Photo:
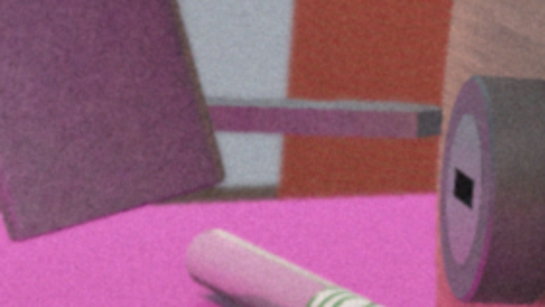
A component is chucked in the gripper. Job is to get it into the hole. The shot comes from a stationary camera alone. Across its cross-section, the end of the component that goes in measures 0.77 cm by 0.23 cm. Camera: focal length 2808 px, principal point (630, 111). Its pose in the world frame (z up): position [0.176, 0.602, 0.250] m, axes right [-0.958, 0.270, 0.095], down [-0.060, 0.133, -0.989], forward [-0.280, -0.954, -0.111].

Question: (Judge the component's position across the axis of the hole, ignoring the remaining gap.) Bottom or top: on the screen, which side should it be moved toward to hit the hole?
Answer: bottom

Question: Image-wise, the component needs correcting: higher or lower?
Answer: Lower

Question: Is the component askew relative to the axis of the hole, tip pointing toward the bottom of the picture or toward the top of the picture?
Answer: up

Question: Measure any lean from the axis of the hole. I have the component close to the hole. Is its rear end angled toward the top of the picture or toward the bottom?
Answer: Bottom

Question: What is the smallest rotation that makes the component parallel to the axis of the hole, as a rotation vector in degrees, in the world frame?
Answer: [0, -1, -3]

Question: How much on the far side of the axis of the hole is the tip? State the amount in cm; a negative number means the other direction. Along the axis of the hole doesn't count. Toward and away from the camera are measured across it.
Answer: -0.4

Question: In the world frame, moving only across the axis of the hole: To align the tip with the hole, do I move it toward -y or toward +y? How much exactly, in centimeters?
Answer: -y, 0.3 cm

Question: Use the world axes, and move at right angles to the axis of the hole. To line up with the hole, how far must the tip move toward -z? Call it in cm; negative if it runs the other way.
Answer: 0.6

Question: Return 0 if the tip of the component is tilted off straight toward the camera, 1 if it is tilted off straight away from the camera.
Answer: 1

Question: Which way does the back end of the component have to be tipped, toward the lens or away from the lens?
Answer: Away from the lens

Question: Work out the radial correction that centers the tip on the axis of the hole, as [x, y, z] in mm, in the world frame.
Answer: [0.0, -2.8, -6.4]

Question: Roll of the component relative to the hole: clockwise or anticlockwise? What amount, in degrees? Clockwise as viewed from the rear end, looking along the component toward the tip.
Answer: 0°

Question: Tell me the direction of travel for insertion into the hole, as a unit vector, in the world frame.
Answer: [-1.00, 0.00, 0.00]

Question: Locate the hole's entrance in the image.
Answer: (464, 188)

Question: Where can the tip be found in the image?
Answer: (438, 120)

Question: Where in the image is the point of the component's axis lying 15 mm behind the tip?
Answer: (273, 115)

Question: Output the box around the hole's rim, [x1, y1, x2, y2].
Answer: [453, 167, 475, 210]

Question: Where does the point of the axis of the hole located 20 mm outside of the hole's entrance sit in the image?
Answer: (244, 176)

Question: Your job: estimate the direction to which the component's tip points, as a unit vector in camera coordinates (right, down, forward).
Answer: [0.94, 0.03, 0.33]

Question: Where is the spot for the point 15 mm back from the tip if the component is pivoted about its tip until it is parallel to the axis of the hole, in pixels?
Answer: (271, 110)

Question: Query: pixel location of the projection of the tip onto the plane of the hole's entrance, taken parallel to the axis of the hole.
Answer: (477, 122)
